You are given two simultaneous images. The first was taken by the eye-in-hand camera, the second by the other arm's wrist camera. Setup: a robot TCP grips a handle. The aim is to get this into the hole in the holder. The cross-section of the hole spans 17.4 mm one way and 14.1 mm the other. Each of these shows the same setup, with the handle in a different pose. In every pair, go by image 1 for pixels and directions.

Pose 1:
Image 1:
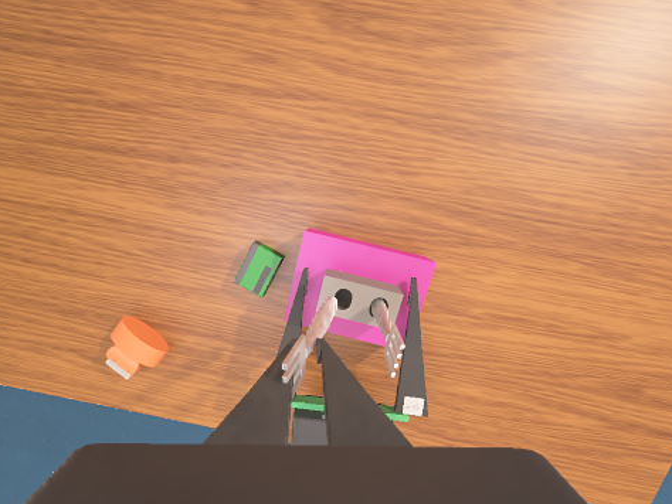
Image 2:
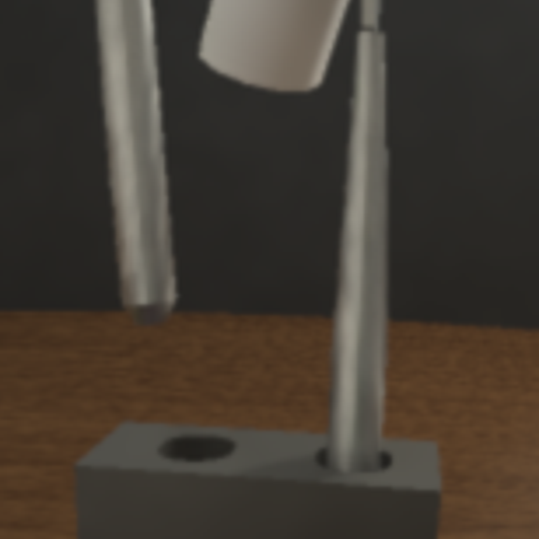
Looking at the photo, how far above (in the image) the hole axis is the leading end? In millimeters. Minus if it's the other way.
2
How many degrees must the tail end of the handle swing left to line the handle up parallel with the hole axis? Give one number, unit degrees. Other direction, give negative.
-5
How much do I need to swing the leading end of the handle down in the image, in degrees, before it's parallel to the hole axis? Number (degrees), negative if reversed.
-1
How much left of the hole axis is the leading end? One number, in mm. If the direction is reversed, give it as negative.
8
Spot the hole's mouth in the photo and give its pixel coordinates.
(342, 299)
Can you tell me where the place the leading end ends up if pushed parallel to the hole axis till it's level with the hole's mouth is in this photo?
(332, 297)

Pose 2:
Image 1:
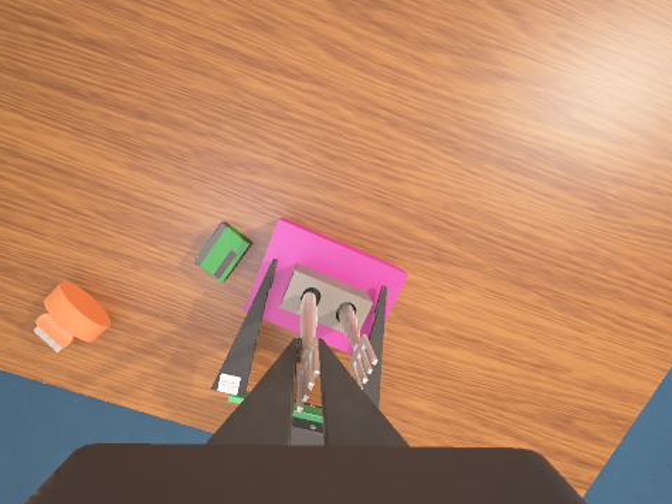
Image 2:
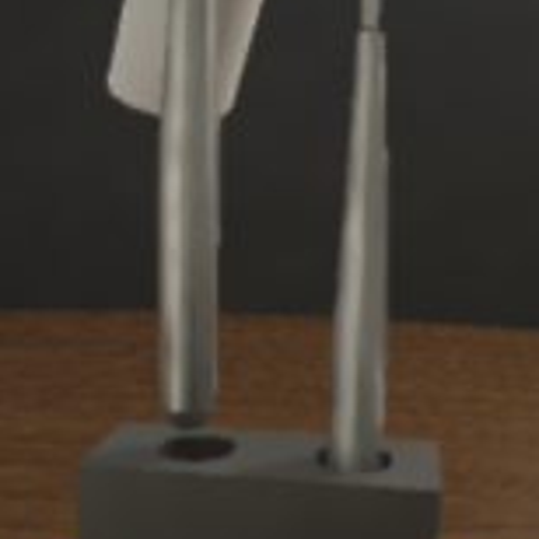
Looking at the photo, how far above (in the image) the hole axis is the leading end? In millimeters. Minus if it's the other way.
0
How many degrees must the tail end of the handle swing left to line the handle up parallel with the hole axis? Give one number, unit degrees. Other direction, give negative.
0
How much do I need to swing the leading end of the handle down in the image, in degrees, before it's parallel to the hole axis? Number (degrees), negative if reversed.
0
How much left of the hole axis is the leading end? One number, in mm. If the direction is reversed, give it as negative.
2
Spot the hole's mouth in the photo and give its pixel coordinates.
(310, 298)
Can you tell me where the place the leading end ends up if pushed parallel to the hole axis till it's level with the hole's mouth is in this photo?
(308, 298)

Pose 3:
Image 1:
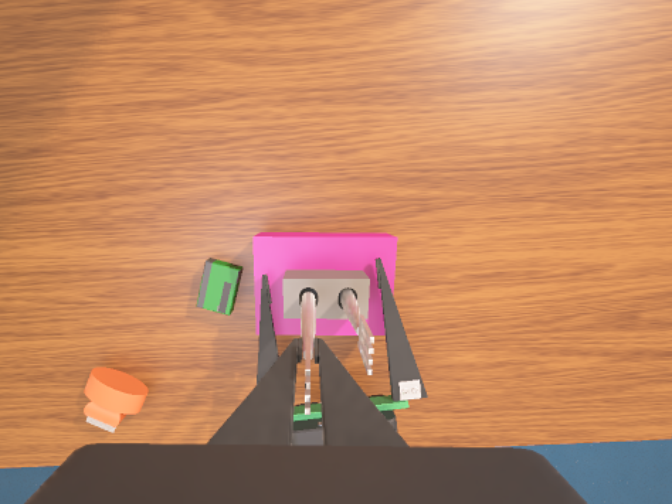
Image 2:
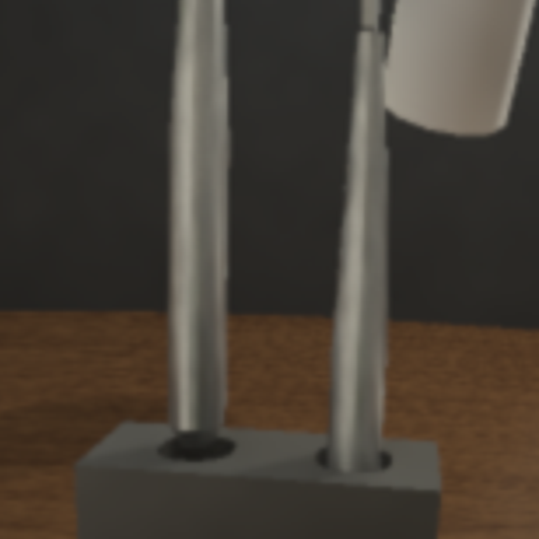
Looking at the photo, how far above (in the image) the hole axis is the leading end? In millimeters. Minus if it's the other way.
0
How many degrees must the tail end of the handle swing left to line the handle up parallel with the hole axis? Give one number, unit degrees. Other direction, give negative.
0
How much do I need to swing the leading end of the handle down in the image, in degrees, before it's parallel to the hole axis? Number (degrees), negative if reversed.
0
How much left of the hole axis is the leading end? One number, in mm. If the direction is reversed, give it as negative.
0
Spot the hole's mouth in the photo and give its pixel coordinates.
(308, 299)
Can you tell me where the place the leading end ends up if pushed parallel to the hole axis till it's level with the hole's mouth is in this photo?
(308, 299)

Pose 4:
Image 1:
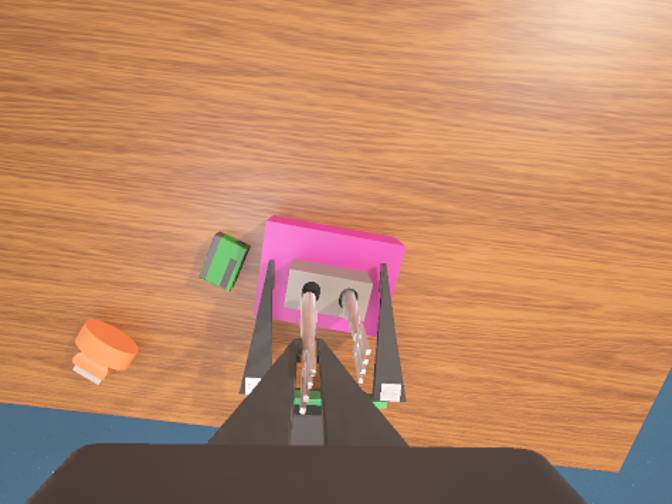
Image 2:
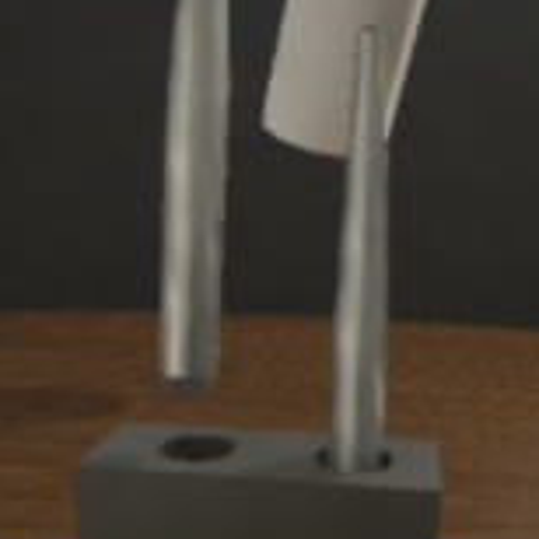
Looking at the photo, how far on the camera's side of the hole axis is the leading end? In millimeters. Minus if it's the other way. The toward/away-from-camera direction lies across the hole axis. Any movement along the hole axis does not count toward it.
-2
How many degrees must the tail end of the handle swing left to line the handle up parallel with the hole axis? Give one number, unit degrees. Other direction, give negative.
1
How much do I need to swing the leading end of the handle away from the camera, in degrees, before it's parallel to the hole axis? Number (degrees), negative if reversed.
-4
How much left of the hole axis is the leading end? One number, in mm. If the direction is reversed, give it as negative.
1
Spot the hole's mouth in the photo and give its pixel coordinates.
(311, 292)
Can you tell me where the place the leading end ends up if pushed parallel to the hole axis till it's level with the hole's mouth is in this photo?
(308, 295)

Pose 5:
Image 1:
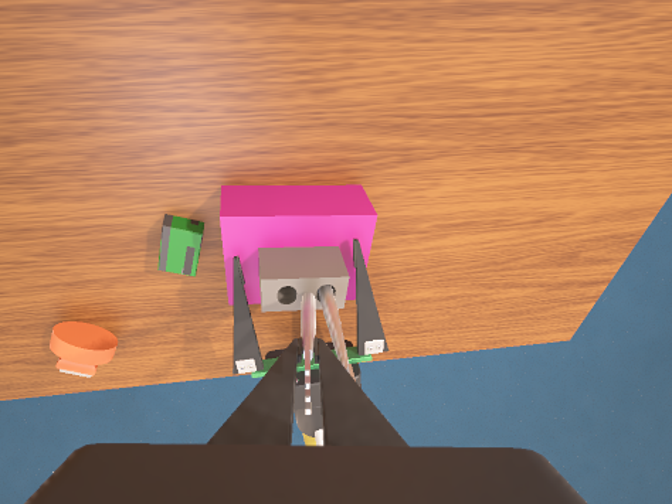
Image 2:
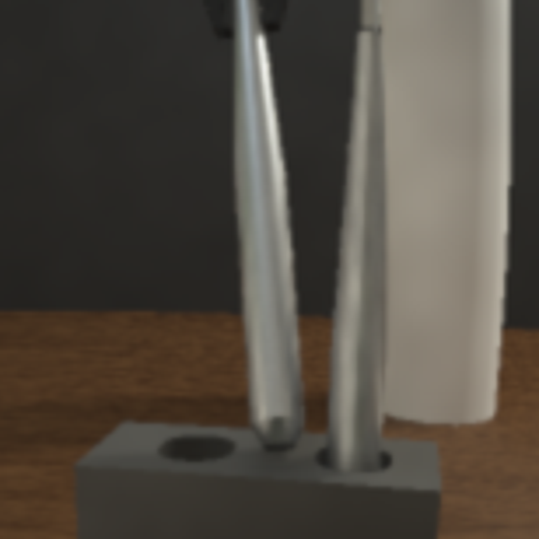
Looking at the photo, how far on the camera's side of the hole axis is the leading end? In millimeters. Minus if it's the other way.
-6
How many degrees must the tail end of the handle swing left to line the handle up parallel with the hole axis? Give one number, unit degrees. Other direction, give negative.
-4
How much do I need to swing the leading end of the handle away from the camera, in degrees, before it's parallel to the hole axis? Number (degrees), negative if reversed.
-28
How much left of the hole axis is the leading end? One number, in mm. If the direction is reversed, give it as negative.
-15
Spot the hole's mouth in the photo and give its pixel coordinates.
(287, 295)
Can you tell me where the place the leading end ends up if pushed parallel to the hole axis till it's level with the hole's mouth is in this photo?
(308, 297)

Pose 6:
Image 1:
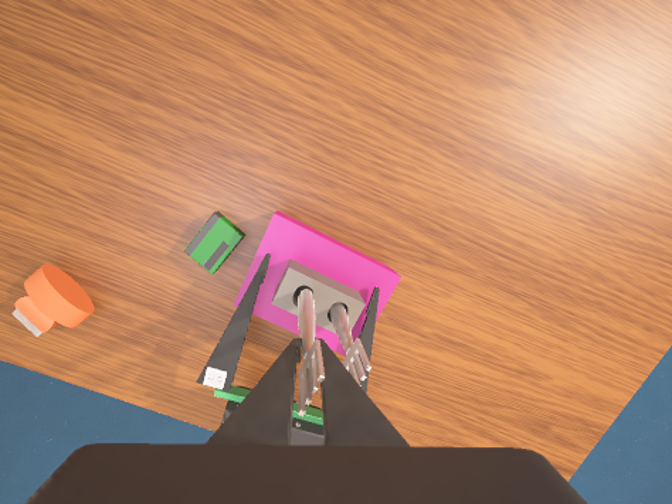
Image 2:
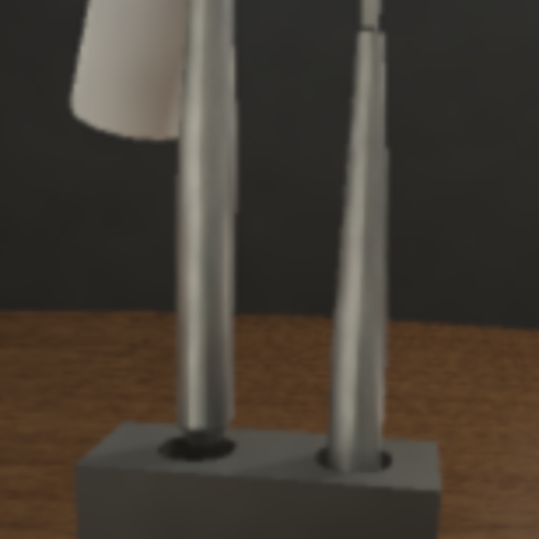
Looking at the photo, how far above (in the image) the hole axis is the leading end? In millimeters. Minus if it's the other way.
1
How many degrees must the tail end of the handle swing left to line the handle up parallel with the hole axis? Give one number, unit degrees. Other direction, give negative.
0
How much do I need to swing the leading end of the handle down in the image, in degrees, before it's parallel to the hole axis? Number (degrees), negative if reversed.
0
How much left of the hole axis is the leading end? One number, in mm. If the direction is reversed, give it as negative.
-2
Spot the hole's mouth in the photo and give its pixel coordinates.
(303, 296)
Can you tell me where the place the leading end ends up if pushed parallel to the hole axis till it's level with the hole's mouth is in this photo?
(305, 295)
